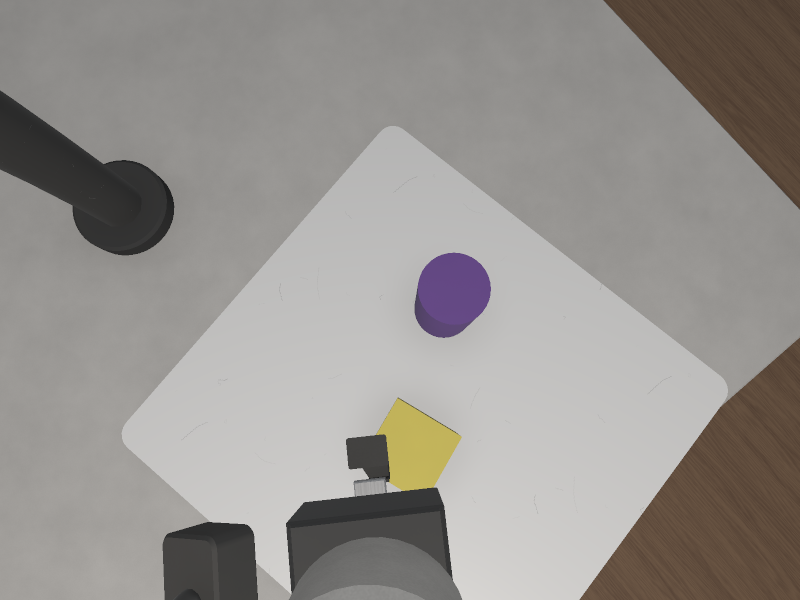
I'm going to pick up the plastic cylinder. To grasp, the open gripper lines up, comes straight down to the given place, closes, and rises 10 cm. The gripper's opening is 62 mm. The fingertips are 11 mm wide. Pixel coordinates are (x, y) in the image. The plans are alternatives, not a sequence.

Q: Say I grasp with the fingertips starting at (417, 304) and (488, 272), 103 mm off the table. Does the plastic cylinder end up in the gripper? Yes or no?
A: Yes

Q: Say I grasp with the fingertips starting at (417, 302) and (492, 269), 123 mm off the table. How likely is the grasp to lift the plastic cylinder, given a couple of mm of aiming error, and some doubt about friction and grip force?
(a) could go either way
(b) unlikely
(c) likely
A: b

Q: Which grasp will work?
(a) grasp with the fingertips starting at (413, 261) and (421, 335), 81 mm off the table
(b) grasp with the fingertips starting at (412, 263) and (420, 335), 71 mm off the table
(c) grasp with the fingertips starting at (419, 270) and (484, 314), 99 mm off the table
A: (c)

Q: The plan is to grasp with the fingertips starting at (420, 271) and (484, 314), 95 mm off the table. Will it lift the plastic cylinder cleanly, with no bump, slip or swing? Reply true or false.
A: true

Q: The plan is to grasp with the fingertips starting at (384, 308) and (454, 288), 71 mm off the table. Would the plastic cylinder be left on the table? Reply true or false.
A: true

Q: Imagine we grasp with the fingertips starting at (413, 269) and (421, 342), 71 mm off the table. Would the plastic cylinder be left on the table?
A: Yes.

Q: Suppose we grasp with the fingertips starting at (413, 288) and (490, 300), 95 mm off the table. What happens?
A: It's held firmly, and lifts cleanly.

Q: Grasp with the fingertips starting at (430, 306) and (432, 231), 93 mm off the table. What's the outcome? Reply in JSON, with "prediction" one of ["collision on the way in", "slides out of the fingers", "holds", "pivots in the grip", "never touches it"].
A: {"prediction": "collision on the way in"}

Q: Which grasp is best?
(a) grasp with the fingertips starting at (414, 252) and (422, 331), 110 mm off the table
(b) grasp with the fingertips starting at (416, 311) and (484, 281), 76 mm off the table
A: (b)

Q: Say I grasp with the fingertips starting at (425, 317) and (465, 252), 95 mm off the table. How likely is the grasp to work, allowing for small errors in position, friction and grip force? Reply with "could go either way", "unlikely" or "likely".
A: could go either way
